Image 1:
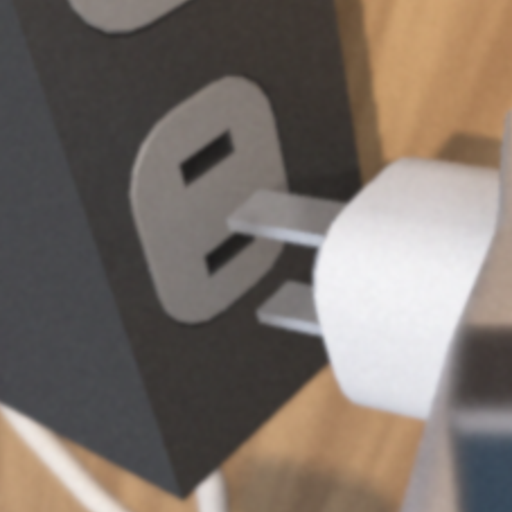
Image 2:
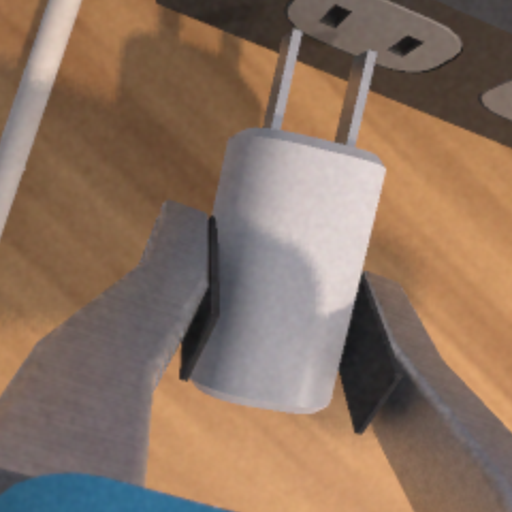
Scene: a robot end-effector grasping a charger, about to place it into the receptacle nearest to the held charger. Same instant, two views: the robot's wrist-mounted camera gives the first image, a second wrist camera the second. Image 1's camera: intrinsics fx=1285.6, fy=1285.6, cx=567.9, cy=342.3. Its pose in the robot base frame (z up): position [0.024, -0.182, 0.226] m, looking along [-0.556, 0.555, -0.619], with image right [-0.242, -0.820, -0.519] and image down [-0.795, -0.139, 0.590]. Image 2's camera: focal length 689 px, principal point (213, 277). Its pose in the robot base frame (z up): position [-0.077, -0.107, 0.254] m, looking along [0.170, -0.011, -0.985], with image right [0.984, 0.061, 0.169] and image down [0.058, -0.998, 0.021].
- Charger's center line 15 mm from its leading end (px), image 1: (366, 276)
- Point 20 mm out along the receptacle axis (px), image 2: (331, 147)
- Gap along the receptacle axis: 4 mm

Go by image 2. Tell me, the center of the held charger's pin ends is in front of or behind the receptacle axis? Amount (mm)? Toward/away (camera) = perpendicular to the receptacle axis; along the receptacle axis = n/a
1 mm in front
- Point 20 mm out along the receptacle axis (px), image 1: (359, 260)

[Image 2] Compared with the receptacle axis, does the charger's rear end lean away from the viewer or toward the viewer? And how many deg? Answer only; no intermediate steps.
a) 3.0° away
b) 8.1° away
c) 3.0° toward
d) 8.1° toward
b
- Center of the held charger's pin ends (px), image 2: (329, 42)

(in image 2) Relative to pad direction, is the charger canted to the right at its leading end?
No
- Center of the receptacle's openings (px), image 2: (370, 31)
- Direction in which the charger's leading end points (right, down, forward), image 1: [-0.90, -0.18, 0.40]
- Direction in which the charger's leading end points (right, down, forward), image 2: [0.21, -0.97, -0.10]
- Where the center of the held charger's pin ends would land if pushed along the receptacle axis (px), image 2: (337, 18)

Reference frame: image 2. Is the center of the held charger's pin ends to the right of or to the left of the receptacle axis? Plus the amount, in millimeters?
6 mm left

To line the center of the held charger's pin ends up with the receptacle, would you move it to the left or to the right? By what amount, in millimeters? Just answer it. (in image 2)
6 mm right

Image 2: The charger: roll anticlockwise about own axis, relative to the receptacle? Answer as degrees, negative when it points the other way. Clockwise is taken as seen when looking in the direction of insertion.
-2.0

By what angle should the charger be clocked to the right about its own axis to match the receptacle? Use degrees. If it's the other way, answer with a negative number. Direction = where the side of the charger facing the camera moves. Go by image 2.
-2.0
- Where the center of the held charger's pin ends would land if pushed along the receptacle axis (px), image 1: (229, 244)
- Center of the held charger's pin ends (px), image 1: (257, 256)
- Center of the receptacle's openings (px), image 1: (219, 204)
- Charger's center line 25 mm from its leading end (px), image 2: (294, 194)

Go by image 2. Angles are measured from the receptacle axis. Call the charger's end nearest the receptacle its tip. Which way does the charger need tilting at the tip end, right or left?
Right

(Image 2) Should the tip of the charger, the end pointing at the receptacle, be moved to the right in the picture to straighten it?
Yes
